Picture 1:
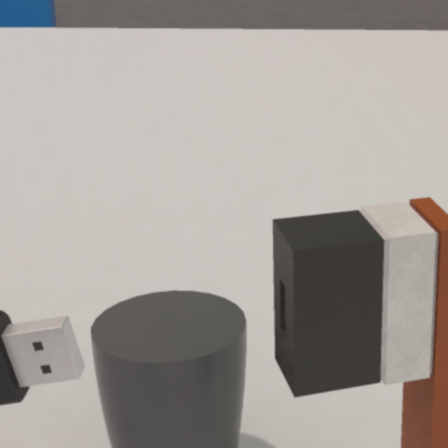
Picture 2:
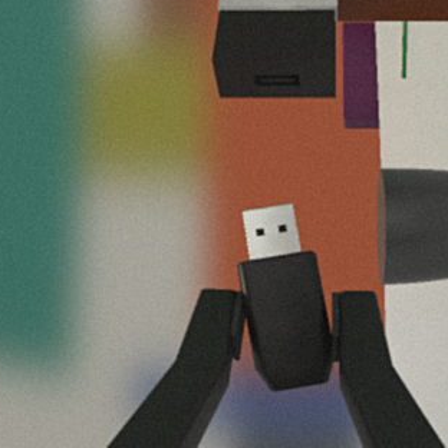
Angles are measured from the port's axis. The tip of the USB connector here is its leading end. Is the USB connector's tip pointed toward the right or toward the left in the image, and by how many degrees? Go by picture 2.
Toward the left, 12°
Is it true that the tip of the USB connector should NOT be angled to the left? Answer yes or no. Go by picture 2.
yes
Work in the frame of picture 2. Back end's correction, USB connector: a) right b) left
b
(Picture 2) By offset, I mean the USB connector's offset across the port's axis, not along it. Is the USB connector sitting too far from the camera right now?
No
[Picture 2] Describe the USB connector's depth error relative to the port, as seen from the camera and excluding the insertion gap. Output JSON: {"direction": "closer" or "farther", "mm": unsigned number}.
{"direction": "closer", "mm": 3.6}
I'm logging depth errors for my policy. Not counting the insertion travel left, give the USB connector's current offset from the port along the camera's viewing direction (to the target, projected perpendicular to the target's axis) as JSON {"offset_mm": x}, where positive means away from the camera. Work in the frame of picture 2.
{"offset_mm": -3.6}
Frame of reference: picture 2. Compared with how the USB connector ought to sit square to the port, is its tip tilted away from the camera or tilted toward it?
Toward it
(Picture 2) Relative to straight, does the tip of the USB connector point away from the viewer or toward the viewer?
toward
